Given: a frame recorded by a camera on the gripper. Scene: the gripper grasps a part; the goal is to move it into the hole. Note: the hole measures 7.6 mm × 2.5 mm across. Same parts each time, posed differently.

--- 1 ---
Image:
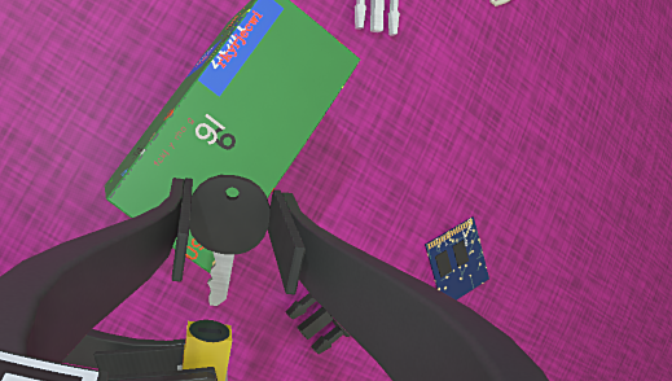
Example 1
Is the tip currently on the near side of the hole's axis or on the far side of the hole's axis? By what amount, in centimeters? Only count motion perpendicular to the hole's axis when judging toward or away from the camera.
0.0 cm
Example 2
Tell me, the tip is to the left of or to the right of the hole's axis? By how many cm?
0.0 cm
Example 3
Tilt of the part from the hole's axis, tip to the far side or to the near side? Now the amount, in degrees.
near side, 2°
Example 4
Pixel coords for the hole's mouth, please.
[209, 330]
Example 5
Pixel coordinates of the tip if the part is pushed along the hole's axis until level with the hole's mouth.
[209, 330]

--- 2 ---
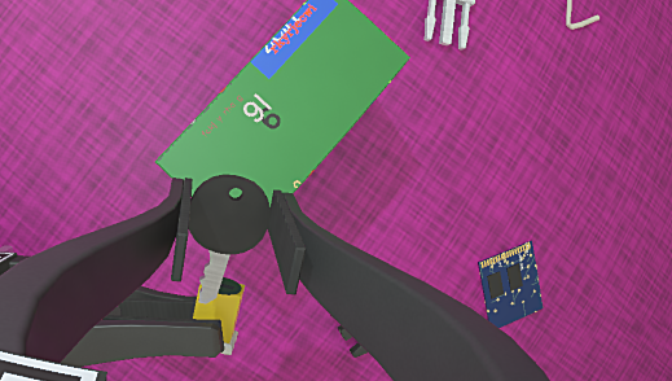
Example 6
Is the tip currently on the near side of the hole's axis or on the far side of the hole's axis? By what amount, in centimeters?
near side, 1.6 cm
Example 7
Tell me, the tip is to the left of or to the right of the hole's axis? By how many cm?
left, 0.5 cm
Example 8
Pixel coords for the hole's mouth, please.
[222, 285]
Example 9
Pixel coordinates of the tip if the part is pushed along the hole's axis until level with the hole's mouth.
[201, 303]

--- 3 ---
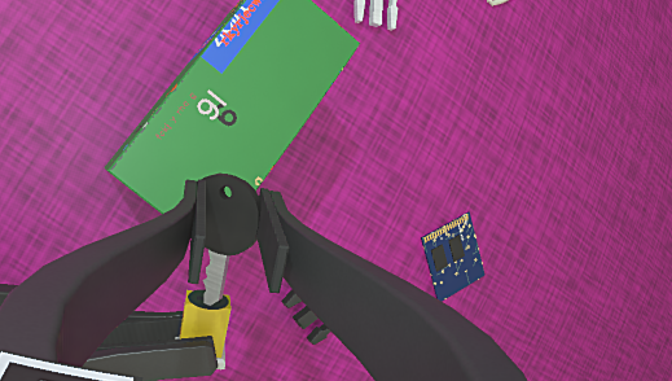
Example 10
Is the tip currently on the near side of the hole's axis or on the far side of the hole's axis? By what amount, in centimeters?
near side, 0.4 cm
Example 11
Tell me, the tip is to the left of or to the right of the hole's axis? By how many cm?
0.0 cm
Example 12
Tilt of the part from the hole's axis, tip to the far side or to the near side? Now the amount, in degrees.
0°
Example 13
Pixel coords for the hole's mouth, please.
[208, 299]
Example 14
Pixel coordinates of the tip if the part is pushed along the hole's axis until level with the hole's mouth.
[208, 305]

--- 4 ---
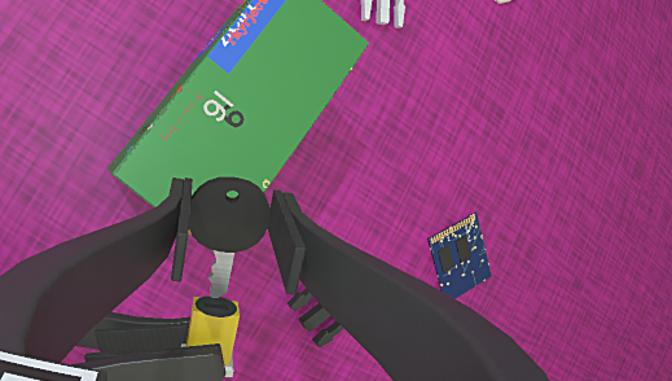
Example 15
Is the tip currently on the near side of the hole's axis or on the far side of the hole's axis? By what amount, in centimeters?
far side, 0.6 cm
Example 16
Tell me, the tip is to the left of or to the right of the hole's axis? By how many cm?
left, 0.1 cm
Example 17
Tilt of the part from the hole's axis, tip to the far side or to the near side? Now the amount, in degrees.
far side, 9°
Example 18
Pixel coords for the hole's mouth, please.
[216, 306]
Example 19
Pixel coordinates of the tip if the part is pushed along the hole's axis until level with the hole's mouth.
[214, 296]

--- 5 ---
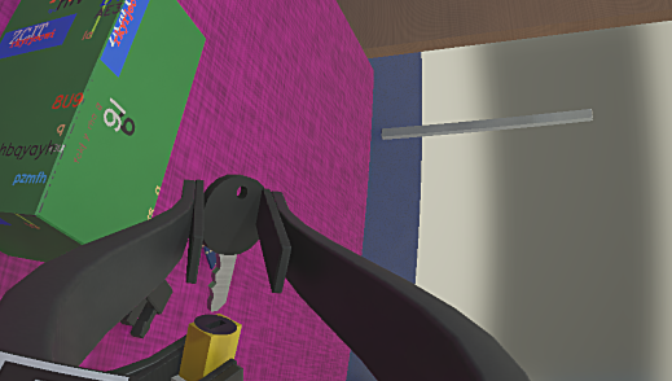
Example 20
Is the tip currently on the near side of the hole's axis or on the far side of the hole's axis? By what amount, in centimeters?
far side, 0.2 cm
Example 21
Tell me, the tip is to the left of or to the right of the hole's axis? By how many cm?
left, 0.2 cm
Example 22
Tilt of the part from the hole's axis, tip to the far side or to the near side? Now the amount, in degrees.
near side, 6°
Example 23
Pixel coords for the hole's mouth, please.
[215, 324]
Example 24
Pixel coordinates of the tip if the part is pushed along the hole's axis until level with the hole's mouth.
[209, 321]

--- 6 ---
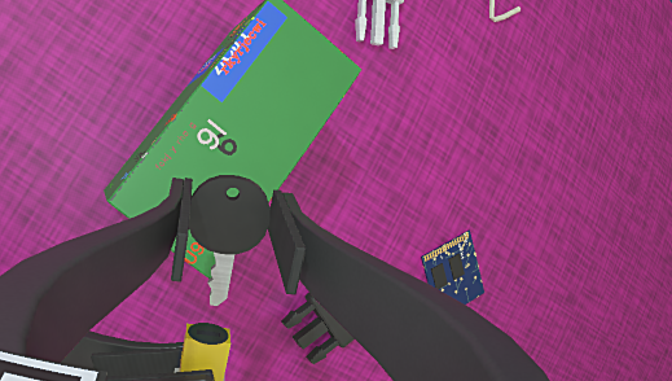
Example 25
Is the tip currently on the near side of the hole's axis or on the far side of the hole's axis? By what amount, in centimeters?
0.0 cm
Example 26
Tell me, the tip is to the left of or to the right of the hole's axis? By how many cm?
0.0 cm
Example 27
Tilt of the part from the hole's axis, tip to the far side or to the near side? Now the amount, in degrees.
0°
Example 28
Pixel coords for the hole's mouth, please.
[208, 333]
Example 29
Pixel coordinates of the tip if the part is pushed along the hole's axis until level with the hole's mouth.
[208, 333]

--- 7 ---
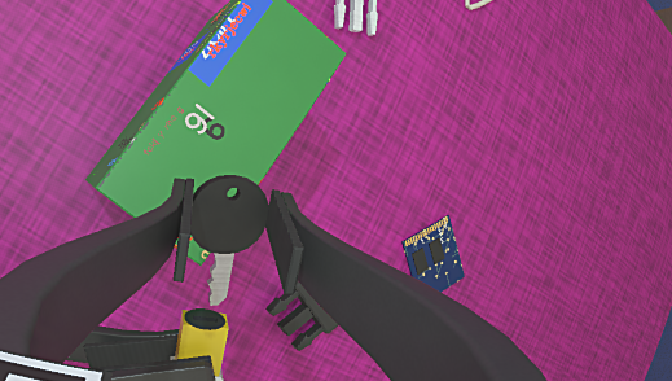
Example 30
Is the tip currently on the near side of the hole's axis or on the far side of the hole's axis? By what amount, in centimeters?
0.0 cm
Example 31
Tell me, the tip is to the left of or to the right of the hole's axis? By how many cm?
right, 0.2 cm
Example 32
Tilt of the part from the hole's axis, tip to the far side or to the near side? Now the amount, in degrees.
0°
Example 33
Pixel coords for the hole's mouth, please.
[204, 319]
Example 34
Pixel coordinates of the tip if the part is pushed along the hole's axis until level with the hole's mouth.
[210, 319]

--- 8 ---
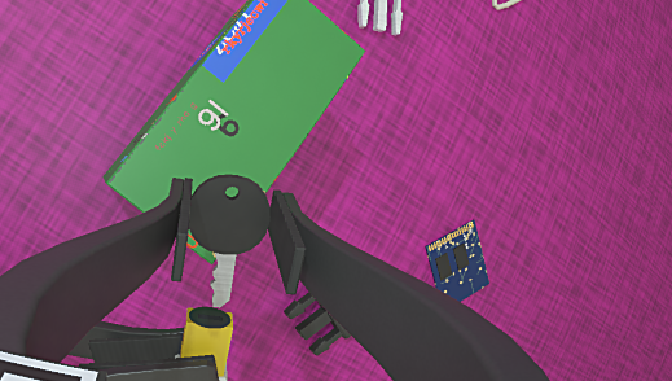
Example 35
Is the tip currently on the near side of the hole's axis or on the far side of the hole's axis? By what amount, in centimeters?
far side, 0.2 cm
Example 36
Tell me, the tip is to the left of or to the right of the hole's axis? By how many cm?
right, 0.1 cm
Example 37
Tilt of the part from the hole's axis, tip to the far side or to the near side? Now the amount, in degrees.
near side, 2°
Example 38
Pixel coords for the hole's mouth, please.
[209, 317]
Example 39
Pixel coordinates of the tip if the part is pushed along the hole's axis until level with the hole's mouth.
[214, 314]
